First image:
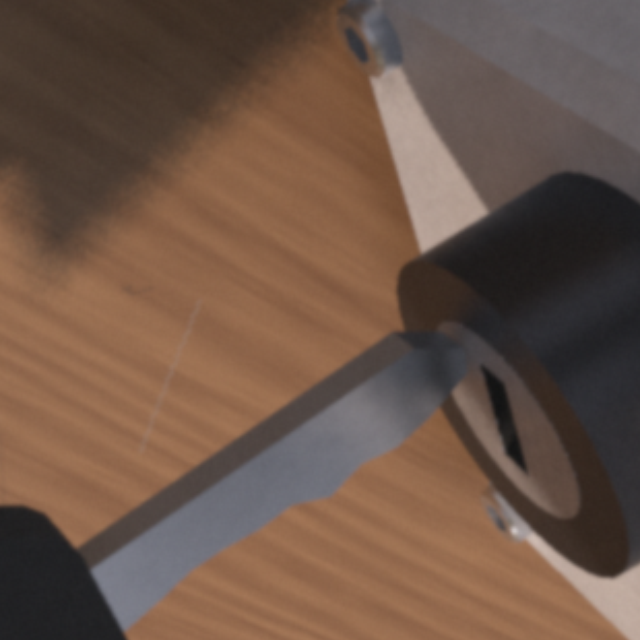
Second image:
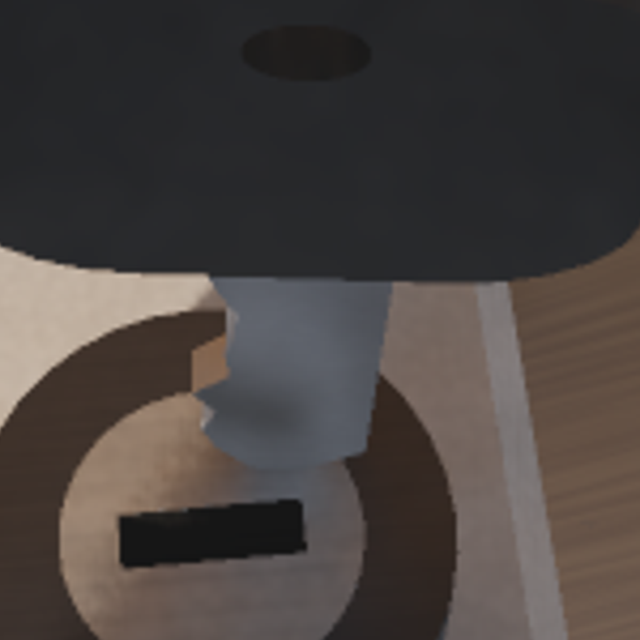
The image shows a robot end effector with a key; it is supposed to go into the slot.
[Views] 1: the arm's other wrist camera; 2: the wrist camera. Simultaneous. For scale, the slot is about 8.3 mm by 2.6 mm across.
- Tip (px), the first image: [454, 352]
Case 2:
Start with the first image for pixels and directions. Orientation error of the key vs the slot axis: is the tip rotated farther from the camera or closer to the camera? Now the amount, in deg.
4° farther
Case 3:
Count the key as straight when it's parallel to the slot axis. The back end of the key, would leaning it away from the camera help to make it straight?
Yes
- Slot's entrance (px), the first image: [505, 419]
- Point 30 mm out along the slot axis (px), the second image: [200, 223]
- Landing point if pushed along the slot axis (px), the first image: [458, 349]
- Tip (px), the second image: [277, 448]
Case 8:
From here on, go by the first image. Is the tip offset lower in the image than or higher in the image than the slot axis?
Higher
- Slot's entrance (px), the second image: [211, 533]
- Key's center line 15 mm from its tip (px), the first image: [244, 495]
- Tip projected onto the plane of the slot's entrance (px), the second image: [277, 450]
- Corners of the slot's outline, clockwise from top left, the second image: [117, 515], [301, 498], [307, 552], [121, 570]
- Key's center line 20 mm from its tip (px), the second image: [288, 293]
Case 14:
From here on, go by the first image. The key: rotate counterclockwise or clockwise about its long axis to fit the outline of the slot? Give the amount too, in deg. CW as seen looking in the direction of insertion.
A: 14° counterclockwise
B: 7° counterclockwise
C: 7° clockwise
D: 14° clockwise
B
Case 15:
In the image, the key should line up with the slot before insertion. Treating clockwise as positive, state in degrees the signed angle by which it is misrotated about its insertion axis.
+7°
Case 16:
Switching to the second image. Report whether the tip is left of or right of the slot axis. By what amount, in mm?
3.0 mm right
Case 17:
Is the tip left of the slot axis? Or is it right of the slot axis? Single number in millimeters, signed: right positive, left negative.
3.0
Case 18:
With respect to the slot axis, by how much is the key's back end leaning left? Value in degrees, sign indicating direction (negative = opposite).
-1
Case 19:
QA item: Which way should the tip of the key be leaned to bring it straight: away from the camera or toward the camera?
The tip should be leaned 6° toward the camera.
